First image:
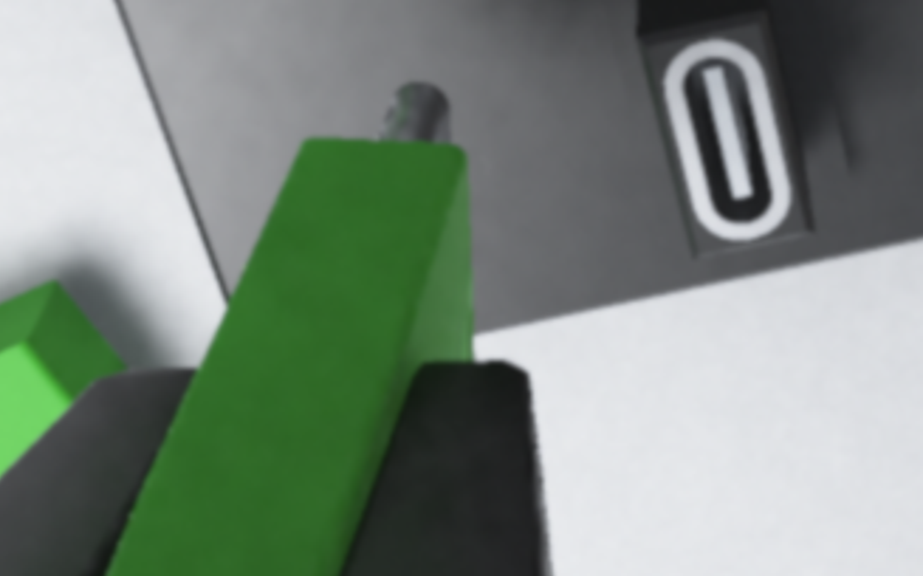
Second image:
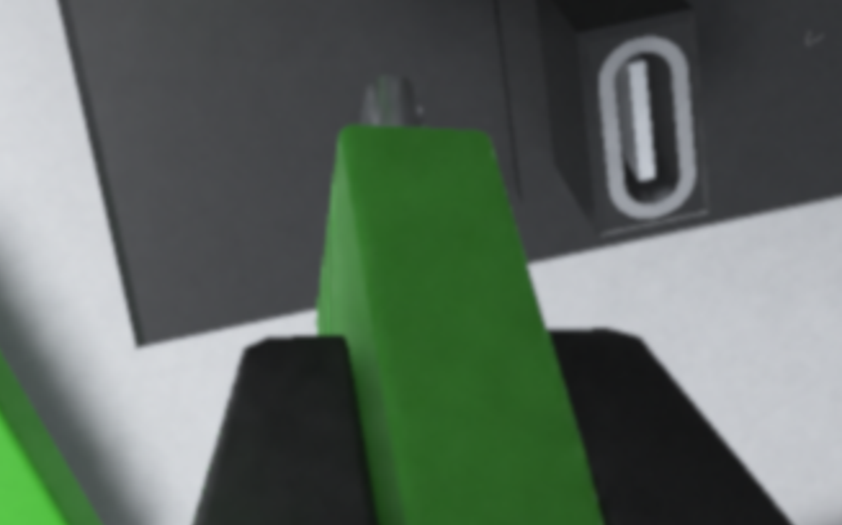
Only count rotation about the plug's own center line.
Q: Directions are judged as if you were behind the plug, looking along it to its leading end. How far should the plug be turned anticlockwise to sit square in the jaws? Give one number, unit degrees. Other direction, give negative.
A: 5
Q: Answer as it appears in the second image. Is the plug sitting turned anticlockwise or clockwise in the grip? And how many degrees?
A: clockwise, 5 degrees
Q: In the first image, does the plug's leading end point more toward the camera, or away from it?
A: away
